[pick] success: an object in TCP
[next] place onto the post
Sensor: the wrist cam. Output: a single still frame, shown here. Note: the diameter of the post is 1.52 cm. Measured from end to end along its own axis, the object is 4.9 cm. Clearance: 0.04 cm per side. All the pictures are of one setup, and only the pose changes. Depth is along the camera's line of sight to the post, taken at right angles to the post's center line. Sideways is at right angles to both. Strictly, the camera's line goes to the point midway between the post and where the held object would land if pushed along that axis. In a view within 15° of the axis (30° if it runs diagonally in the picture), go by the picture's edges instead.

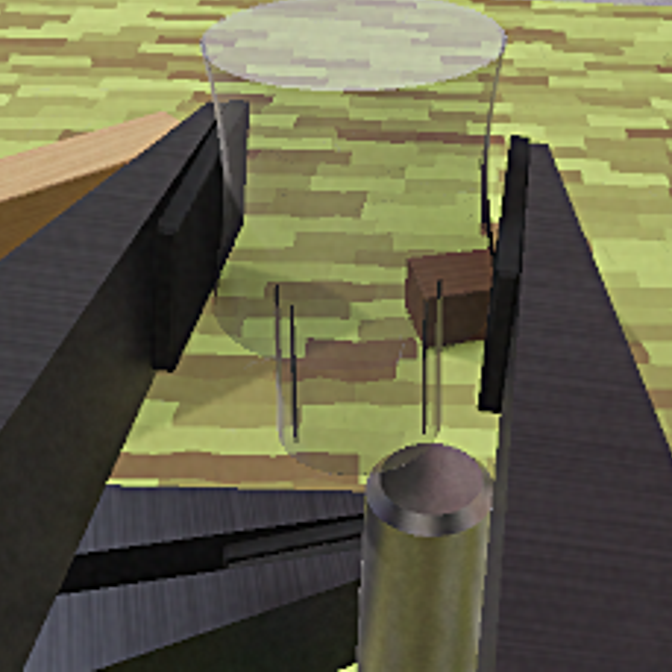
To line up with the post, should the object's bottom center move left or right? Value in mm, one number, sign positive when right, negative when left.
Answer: 8.8
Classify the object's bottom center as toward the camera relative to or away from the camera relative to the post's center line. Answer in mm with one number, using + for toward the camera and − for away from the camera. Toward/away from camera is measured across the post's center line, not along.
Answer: -6.1
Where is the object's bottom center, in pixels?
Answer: (360, 424)

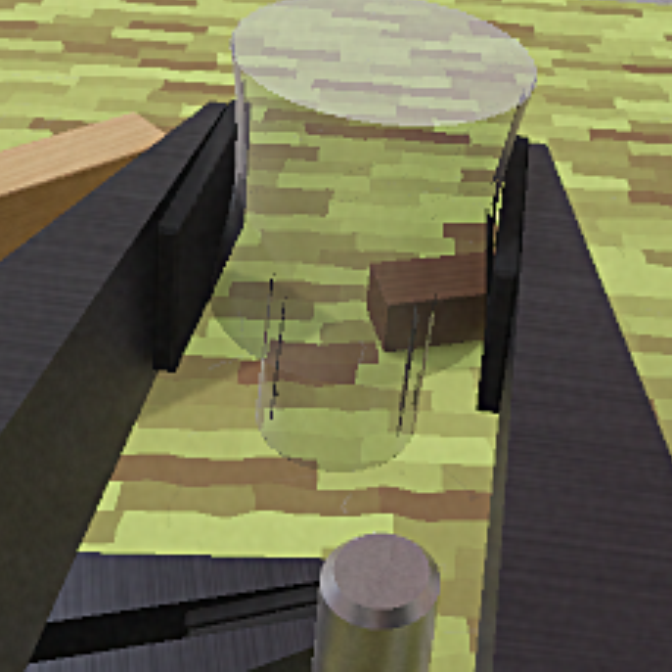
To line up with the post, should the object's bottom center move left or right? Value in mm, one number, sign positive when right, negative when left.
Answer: 7.4
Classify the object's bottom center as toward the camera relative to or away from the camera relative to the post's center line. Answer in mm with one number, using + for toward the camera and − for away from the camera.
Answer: -3.1
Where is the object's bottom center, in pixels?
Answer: (336, 416)

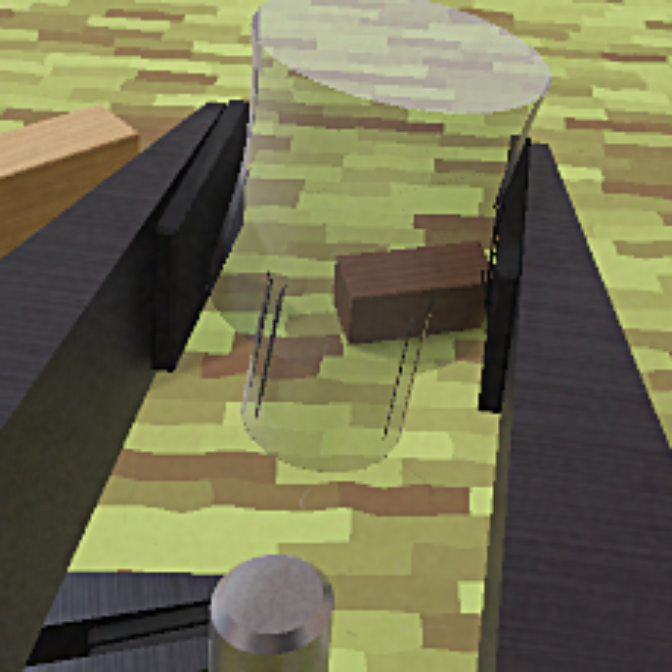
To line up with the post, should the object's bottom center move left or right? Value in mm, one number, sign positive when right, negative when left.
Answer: -4.4
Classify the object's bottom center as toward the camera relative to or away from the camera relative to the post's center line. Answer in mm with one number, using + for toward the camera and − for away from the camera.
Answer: -3.2
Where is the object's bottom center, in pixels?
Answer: (322, 418)

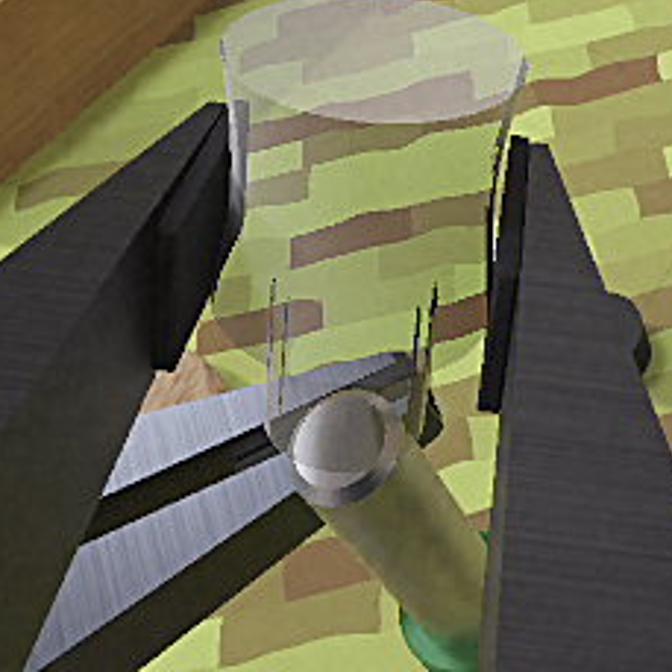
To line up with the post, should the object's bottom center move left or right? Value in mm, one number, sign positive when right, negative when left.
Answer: -2.2
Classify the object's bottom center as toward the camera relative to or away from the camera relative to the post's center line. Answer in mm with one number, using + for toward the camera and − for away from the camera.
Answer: 2.0
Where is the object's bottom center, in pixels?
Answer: (344, 417)

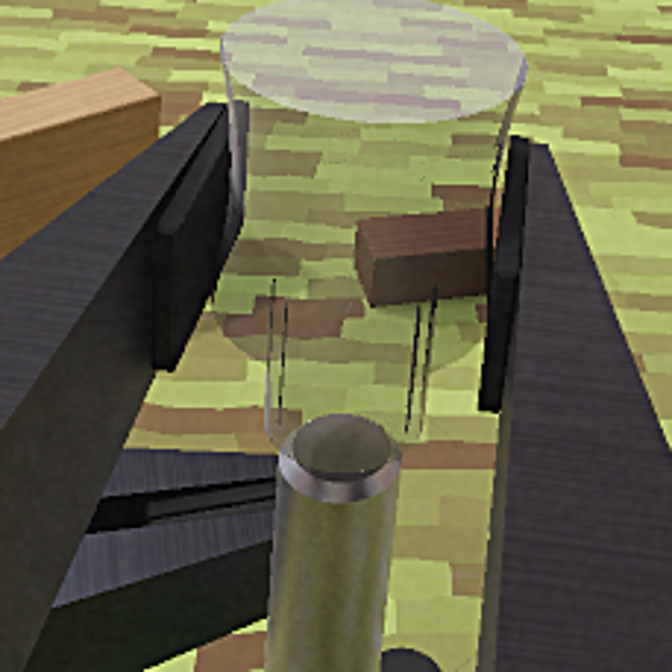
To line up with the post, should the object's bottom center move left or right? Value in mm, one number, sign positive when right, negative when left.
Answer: 0.0
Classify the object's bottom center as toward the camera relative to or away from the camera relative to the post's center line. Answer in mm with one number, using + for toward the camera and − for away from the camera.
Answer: 0.0
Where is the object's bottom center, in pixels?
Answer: (344, 417)

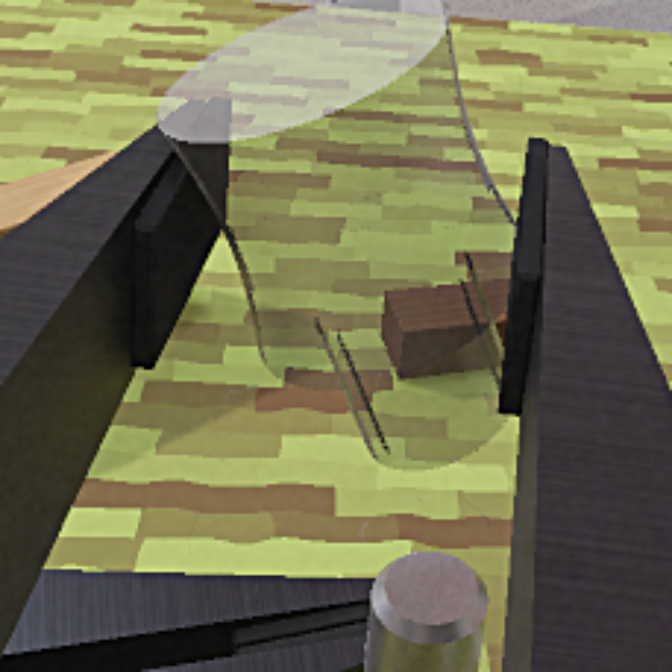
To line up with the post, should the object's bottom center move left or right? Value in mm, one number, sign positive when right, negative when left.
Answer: 1.4
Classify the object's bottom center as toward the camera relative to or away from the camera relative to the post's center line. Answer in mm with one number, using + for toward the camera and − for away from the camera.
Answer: 0.8
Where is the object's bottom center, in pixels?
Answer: (441, 412)

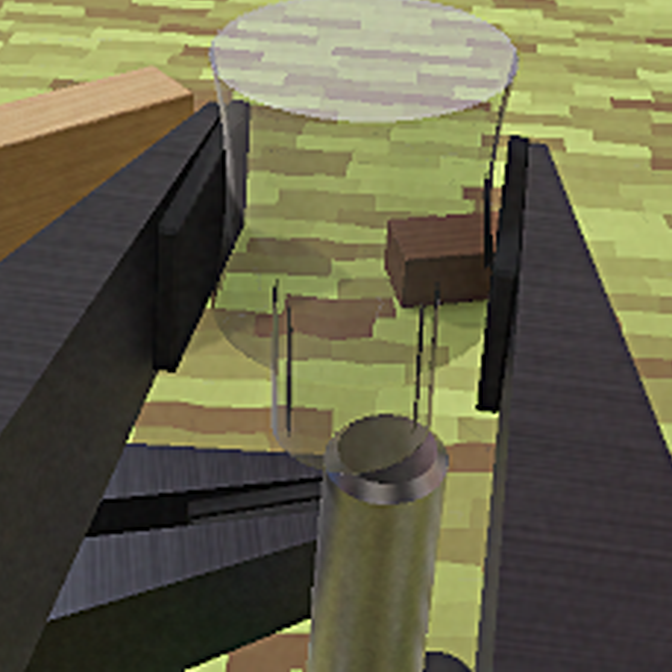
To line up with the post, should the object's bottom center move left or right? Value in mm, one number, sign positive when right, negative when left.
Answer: 4.7
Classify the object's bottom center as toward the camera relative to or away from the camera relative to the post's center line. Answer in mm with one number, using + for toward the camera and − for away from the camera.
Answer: -1.9
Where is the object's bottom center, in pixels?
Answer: (352, 417)

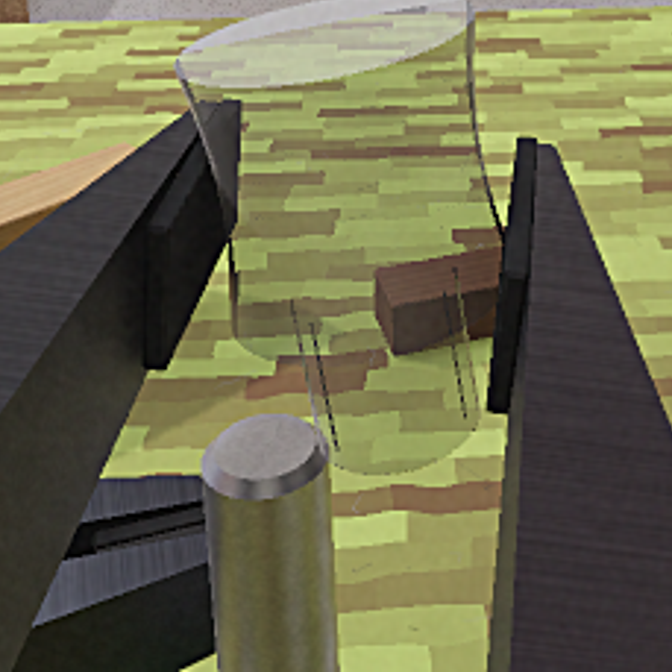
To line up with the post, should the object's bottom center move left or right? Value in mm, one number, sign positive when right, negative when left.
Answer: -16.1
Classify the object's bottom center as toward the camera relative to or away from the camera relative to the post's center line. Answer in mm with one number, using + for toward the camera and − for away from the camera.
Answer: 2.9
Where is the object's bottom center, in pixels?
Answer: (400, 425)
